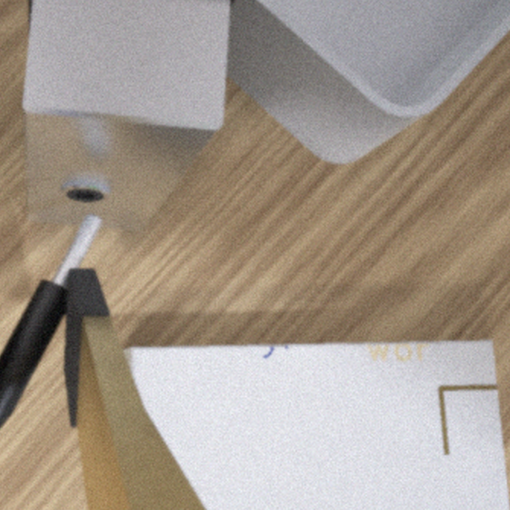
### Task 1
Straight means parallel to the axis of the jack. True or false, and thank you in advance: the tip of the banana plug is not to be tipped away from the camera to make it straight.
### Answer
True
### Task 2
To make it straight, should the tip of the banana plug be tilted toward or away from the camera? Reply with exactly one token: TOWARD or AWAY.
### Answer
TOWARD
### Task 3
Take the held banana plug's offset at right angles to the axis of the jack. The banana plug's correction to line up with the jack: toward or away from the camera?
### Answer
Away
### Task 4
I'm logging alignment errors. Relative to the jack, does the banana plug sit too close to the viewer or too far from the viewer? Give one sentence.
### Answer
It sits too close to the viewer.
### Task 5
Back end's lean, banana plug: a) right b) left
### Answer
b
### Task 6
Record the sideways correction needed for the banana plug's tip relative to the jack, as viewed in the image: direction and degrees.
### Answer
Left, 22°
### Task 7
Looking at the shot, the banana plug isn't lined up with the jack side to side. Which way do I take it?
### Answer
Left
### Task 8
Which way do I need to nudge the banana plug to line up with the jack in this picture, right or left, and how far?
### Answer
Left, 2.6 mm
